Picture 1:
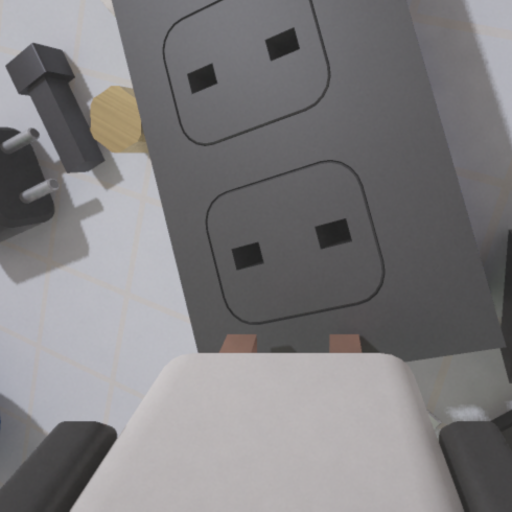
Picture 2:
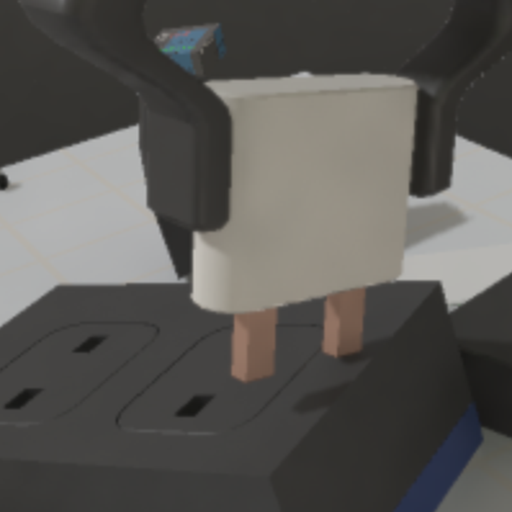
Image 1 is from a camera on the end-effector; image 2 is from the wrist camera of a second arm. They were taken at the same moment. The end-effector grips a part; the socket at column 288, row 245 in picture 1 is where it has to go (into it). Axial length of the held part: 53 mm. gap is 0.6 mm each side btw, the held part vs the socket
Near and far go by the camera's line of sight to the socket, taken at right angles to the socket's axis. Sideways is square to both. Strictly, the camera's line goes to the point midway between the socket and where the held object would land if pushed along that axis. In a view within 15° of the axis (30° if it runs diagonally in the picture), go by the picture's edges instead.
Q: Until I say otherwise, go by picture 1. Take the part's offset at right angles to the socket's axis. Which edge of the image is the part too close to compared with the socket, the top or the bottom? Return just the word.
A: bottom
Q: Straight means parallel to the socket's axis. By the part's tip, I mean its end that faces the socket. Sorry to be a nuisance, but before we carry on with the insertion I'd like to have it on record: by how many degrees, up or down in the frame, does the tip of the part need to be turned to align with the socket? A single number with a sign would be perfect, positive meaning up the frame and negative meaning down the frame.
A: -17°
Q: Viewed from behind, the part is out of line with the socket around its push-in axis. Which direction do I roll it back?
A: Counterclockwise
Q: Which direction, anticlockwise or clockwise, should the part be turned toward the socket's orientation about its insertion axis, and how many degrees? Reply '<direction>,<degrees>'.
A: anticlockwise,17
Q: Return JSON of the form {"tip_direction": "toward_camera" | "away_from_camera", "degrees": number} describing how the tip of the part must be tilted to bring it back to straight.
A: {"tip_direction": "toward_camera", "degrees": 11}
